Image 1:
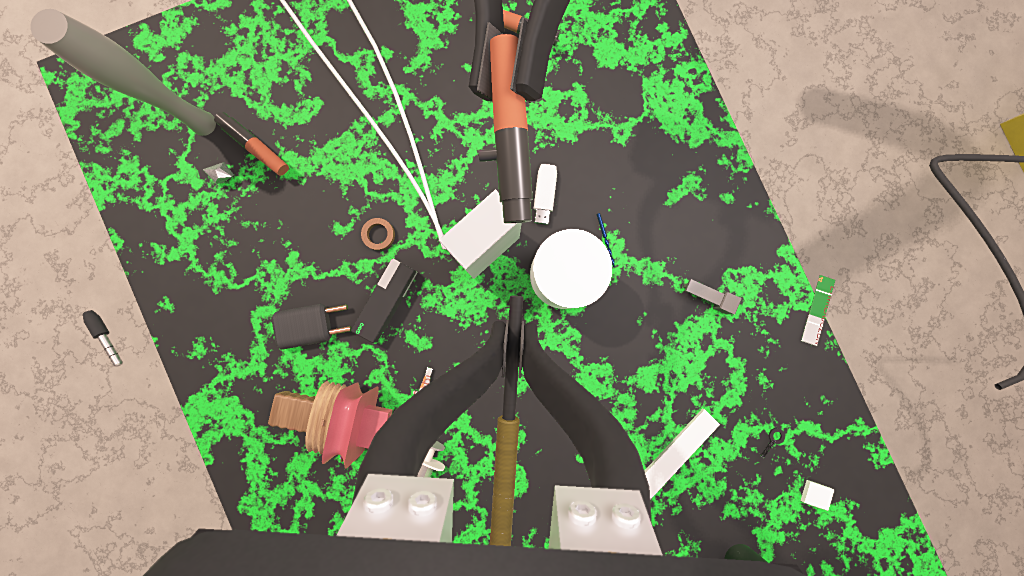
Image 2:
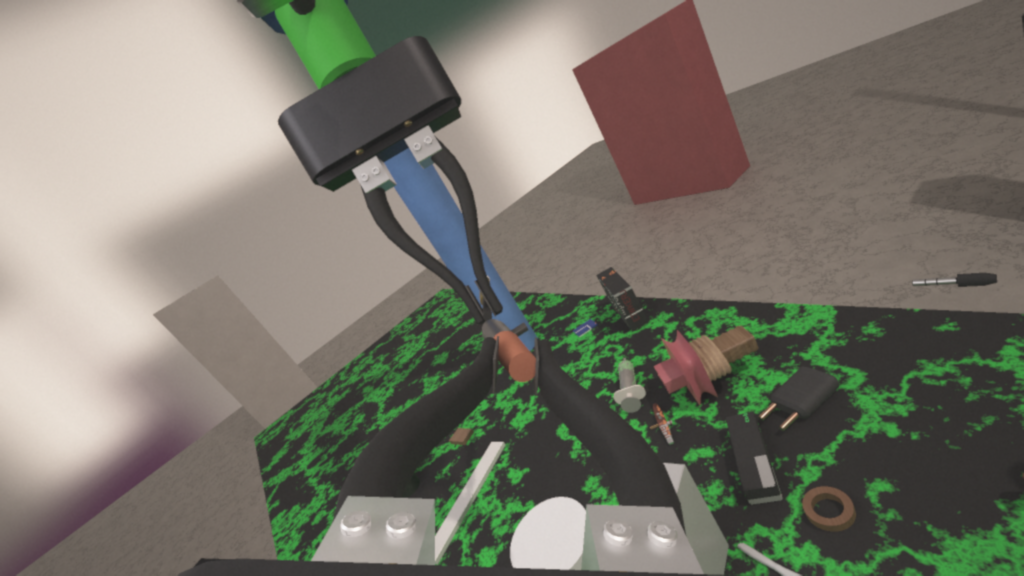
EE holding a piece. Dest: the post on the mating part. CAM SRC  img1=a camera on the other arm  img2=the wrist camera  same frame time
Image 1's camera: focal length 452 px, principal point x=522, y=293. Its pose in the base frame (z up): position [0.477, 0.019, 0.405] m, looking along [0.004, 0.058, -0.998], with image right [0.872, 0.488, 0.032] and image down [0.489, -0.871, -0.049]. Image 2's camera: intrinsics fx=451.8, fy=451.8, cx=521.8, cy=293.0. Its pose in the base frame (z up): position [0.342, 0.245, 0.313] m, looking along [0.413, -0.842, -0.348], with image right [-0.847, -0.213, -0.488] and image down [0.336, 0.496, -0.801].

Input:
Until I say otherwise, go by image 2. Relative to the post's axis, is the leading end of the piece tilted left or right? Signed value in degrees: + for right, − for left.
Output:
-8.0
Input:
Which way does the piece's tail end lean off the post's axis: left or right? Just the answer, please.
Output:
Right
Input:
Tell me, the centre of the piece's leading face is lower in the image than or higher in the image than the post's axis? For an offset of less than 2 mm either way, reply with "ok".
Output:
ok
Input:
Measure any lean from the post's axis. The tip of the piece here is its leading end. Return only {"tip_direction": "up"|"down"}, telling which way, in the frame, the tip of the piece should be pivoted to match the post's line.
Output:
{"tip_direction": "up"}
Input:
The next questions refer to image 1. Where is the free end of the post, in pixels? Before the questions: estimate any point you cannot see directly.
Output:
x=516, y=296
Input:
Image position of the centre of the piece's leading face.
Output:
x=517, y=222
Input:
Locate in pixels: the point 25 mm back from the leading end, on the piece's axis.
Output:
x=513, y=160
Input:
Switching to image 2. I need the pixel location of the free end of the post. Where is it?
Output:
x=487, y=316
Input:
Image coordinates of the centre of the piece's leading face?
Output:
x=492, y=329
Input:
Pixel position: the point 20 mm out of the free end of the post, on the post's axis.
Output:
x=488, y=324
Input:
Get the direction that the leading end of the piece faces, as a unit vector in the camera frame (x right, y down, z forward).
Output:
[-0.23, -0.13, 0.96]
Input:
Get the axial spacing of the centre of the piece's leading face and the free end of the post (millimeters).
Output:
30.5
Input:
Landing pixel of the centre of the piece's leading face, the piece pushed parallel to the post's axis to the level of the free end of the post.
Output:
x=490, y=316
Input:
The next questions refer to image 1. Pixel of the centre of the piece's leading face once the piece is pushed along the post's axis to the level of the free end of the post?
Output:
x=513, y=295
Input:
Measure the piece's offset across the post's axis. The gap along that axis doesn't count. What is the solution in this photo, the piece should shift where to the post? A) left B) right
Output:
B
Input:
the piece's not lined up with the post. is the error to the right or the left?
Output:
to the left
